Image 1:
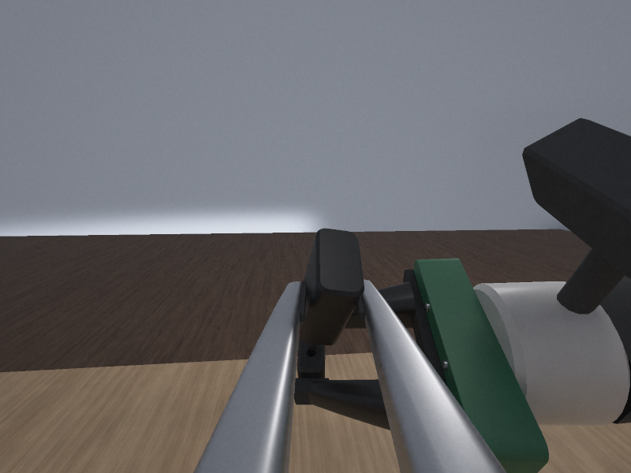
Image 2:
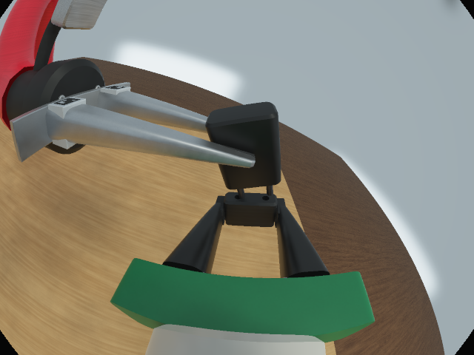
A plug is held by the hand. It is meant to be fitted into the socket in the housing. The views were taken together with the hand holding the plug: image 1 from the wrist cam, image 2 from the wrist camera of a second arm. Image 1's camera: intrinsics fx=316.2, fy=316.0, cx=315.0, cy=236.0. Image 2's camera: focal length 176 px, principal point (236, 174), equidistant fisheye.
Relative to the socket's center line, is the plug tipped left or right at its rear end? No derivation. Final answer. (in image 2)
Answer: Left
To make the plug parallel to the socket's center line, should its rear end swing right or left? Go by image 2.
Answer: Right
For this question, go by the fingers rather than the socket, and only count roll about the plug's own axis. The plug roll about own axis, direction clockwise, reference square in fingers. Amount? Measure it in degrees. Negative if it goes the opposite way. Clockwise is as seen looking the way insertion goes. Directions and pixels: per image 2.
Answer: 1
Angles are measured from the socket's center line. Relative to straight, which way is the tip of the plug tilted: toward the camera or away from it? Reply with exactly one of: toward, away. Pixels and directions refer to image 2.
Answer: away
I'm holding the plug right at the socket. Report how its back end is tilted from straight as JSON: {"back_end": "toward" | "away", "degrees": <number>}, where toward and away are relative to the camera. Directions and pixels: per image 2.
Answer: {"back_end": "toward", "degrees": 13}
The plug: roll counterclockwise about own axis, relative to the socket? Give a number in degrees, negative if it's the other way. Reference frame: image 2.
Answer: 3
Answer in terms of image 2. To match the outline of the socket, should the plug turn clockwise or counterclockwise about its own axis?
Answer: Clockwise
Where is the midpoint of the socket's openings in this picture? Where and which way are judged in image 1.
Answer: (312, 336)
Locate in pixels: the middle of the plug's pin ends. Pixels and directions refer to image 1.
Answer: (312, 329)
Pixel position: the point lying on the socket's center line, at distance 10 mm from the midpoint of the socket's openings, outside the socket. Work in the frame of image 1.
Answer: (311, 324)
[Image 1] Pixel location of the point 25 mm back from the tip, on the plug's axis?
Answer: (321, 304)
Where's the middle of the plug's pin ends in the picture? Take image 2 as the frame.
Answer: (256, 195)
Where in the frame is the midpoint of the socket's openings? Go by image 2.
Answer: (251, 197)
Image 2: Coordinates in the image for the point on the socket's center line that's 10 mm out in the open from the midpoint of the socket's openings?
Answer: (252, 185)
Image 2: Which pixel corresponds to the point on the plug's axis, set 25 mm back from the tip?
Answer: (251, 168)
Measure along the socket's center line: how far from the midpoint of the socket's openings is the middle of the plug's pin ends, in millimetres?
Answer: 2.1 mm
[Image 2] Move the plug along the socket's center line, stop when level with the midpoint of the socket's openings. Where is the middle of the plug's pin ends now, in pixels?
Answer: (256, 197)
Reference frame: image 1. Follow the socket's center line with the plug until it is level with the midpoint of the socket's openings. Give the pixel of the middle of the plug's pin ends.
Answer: (312, 331)
